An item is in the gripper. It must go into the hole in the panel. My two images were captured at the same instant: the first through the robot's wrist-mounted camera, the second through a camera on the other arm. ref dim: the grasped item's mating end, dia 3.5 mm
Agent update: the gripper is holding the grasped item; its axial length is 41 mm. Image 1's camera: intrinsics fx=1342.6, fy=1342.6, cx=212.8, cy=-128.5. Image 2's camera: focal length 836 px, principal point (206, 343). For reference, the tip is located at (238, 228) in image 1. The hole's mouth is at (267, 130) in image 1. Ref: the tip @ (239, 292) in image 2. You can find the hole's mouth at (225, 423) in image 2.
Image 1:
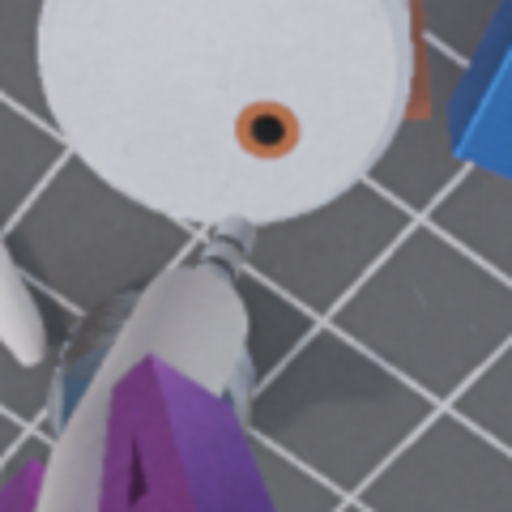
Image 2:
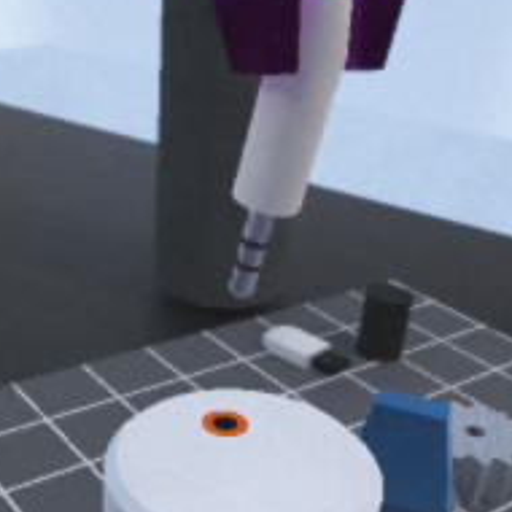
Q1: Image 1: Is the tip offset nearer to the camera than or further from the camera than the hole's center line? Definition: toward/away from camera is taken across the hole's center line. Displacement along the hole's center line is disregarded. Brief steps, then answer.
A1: Image 1: tip at (238, 228), hole at (267, 130)
Image 2: tip at (239, 292), hole at (225, 423)
Let g be the gap along the axis, d the offset away from image 1's camera, and s the offset to the right in image 1
s ≈ -1.3 mm
In image 1 it looks 9.2 mm out along the axis: 0.48 g + 0.88 d + 0.01 s = 9.2
In image 2 it looks 18.2 mm out along the axis: 0.84 g + 0.51 d + 0.2 s = 18.2
Solving: g = 23.4 mm, d = -2.3 mm
So: Nearer

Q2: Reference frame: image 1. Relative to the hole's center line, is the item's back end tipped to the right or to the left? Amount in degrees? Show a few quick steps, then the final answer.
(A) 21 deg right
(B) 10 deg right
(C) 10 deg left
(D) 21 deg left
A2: Tip at (238, 228)
20 mm back along its center line: (172, 360)
If it were straight, that would be at (215, 370)
The difference has a component of 44.2 px to the left
At about 12.86 px/mm, that's 44.2 / 12.86 = 3.4 mm
Its back end leans asin(3.4 / 20) = 10° that way, so its tip points to the right
So: C
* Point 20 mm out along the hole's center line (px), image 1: (252, 231)
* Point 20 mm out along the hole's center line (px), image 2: (236, 307)
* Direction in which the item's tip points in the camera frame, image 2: [-0.22, 0.82, 0.52]
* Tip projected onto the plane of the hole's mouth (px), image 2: (226, 433)
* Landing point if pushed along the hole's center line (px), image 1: (259, 108)

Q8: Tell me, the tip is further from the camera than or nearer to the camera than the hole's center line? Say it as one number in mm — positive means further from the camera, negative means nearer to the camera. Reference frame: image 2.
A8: -2.7

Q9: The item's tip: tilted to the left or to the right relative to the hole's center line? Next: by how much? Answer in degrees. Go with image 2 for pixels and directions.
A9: Left, 9 deg

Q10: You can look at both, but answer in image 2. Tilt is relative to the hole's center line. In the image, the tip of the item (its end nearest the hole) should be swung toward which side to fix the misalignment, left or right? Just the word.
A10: right
